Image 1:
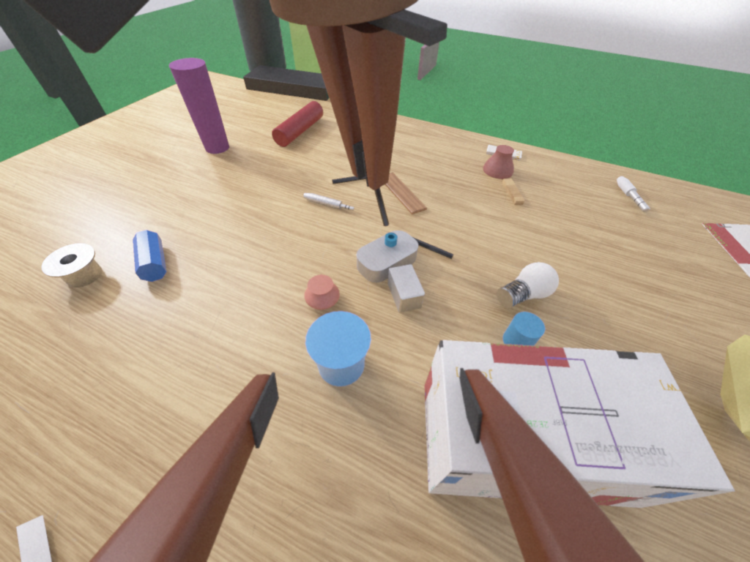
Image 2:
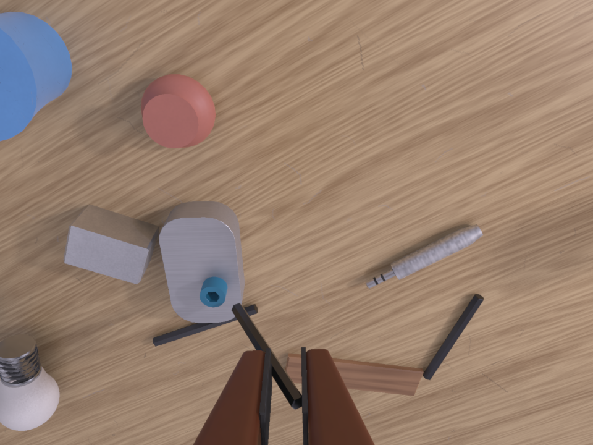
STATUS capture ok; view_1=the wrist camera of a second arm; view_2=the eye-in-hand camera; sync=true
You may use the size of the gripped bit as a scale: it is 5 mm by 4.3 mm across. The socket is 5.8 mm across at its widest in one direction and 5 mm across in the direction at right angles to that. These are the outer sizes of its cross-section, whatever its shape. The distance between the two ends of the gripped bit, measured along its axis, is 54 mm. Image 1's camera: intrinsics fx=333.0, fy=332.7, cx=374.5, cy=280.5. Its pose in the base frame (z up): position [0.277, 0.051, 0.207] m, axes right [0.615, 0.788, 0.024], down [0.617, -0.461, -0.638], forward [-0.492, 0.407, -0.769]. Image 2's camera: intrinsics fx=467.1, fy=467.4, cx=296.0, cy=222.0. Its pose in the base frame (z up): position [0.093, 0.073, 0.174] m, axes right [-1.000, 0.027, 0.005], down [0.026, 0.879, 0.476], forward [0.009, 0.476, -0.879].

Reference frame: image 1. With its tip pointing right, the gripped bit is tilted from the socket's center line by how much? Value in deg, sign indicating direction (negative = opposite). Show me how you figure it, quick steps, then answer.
Tip at (386, 225)
20 mm back along its center line: (380, 202)
If it were straight, that would be at (387, 205)
The difference has a component of 7.7 px left
At about 1.27 px/mm, that's 7.7 / 1.27 = 6.1 mm
Its tail end leans asin(6.1 / 20) = 18° that way, so its tip points right
Answer: 18
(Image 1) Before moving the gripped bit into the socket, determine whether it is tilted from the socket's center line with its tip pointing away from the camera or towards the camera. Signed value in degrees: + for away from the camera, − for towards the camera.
-21
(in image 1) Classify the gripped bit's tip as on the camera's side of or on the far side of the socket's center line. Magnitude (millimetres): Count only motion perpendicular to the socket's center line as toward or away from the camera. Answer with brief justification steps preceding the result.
Image 1: tip at (386, 225), socket at (391, 236)
Image 2: tip at (236, 307), socket at (212, 297)
Let g be the gap along the axis, d the offset away from image 1's camera, and s the offset to the right in image 1
s ≈ -4.5 mm
In image 1 it looks 8.8 mm out along the axis: 0.74 g + 0.68 d + 0.01 s = 8.8
In image 2 it looks 10.4 mm across the axis (right is positive): 0.91 d - 0.42 s = 10.4
Solving: g = 3.4 mm, d = 9.4 mm
Answer: Far side, 9.4 mm
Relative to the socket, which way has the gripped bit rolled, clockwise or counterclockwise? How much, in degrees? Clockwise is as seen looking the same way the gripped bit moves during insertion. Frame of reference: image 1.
0°
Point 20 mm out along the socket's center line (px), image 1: (392, 217)
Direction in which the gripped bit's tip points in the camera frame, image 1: [0.26, 0.85, 0.46]
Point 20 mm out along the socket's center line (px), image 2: (204, 330)
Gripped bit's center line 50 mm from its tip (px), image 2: (293, 395)
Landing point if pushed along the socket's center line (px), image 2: (237, 302)
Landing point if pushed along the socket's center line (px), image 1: (386, 228)
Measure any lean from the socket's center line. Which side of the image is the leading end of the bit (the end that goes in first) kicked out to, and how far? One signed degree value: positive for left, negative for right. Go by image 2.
26°
